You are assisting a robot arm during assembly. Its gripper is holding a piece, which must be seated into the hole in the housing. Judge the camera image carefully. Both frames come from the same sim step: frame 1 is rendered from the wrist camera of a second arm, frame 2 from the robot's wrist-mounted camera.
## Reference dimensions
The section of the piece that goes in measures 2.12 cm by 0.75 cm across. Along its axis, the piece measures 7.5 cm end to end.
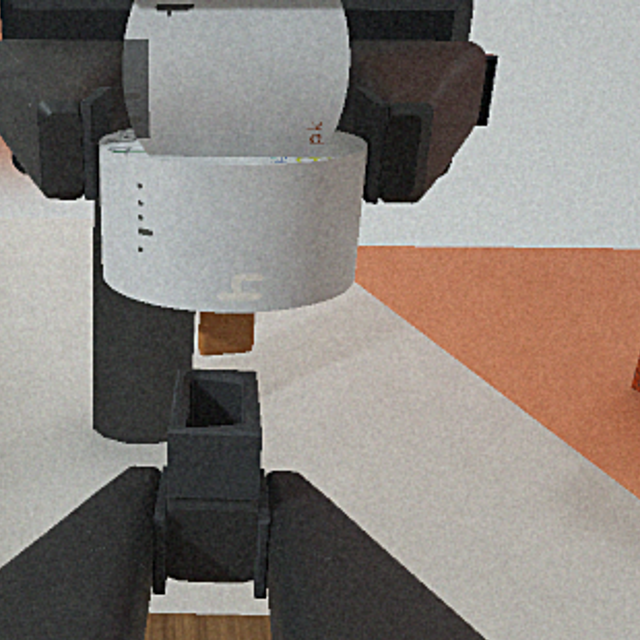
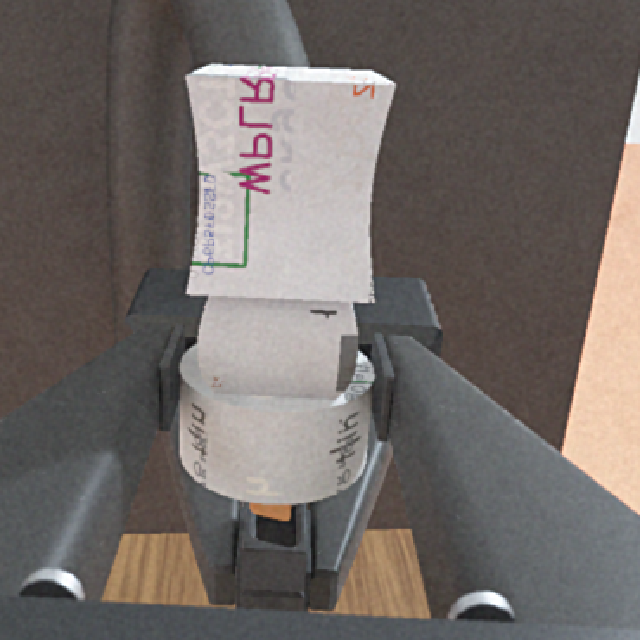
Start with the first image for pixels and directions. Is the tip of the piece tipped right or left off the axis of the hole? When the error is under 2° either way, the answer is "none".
none

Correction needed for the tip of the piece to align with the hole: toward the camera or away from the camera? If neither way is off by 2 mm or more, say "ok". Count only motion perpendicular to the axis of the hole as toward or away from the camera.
Toward

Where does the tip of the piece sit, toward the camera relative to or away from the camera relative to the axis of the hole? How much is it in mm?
Away, 5.1 mm

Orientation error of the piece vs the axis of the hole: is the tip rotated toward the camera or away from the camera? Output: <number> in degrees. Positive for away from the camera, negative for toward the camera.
3

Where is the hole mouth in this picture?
(216,397)

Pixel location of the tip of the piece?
(226,331)

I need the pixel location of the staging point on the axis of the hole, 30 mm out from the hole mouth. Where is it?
(223,178)

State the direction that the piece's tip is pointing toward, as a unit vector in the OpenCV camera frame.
[0.00, 0.88, 0.48]

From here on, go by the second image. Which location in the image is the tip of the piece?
(271,489)

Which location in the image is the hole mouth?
(275,507)

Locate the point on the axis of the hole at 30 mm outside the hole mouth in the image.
(281,377)

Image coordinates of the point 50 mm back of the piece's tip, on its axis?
(283,234)

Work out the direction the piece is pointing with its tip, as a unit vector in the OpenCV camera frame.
[-0.04, 0.92, 0.39]

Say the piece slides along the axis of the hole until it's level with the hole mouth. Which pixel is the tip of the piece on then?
(269,523)

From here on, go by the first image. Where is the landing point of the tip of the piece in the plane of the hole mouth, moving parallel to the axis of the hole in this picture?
(224,385)

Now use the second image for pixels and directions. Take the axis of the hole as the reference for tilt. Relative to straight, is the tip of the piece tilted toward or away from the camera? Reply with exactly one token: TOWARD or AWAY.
TOWARD

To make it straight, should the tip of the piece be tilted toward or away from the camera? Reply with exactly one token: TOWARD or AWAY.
AWAY
